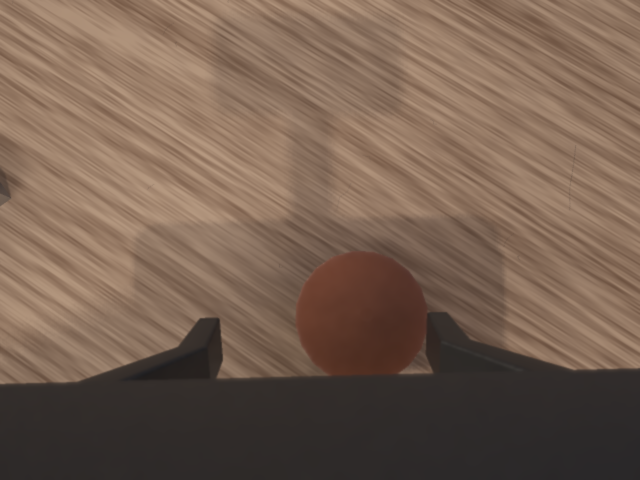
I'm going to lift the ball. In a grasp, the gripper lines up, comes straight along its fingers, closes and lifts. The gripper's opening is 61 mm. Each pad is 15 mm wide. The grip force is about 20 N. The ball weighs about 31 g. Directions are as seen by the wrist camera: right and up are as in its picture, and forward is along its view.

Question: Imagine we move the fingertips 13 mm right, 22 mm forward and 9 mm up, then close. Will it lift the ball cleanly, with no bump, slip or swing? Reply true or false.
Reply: true

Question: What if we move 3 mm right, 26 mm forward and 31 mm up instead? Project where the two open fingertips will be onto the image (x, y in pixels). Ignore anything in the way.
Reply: [245, 235] and [420, 231]

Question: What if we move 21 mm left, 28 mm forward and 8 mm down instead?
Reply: [175, 347] and [349, 343]
